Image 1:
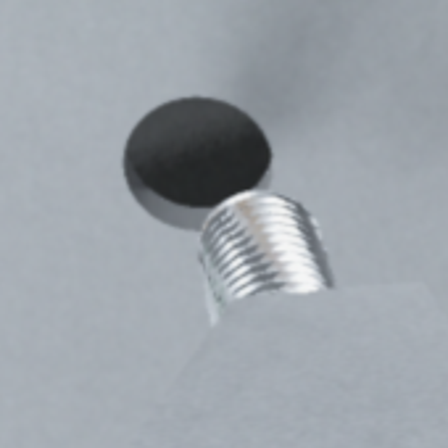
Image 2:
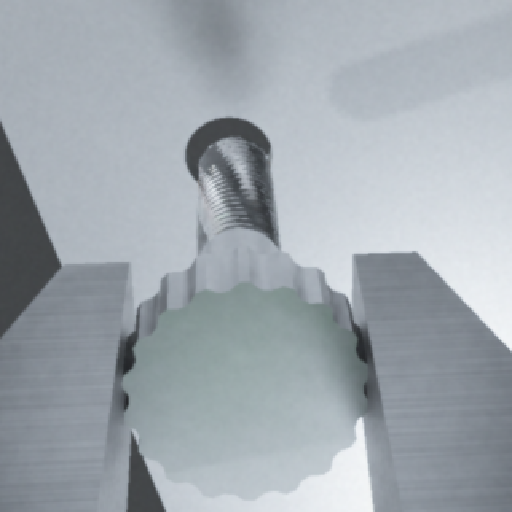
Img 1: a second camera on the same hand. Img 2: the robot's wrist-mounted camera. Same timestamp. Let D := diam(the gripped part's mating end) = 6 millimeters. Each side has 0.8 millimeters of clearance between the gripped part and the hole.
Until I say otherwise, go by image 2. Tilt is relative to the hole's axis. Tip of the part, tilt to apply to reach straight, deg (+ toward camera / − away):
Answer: 7°

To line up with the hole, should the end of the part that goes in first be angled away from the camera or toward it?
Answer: toward

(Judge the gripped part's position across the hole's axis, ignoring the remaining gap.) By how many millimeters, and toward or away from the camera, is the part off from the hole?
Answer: 3 mm toward the camera.

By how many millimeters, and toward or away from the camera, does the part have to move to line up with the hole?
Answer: 3 mm away from the camera.
